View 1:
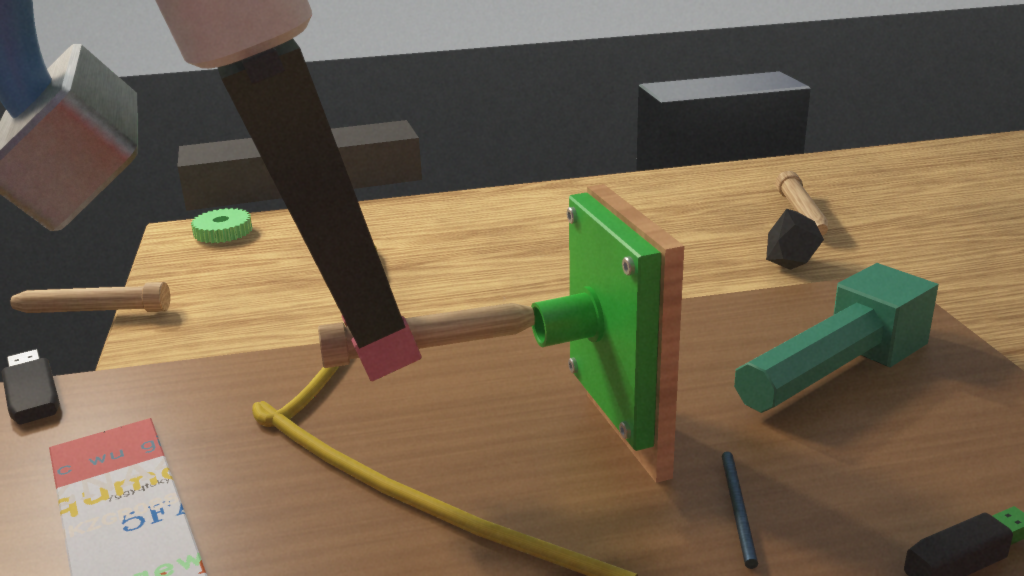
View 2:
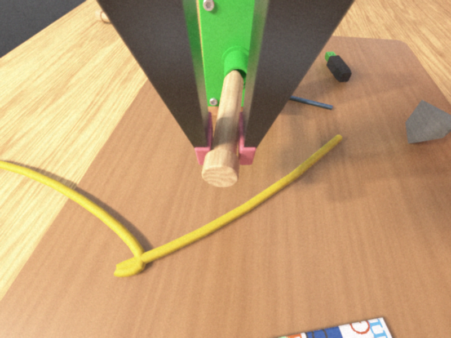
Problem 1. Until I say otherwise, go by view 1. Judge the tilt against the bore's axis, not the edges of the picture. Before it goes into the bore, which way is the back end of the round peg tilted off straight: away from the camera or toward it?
The back end is tilted 5° away from the camera.
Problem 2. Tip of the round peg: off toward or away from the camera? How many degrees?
Toward, 5°
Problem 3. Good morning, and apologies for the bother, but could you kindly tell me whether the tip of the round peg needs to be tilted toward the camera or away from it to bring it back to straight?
Away
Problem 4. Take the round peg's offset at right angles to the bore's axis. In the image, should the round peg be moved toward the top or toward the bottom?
Bottom
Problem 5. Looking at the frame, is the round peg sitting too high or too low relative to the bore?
Too high
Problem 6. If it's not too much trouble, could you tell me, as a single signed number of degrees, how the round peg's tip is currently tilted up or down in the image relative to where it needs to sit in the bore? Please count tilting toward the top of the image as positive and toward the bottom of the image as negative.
-3°
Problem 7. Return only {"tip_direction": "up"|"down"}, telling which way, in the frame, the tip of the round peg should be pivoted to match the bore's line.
{"tip_direction": "up"}
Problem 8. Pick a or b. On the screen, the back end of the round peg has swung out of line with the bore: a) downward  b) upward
b
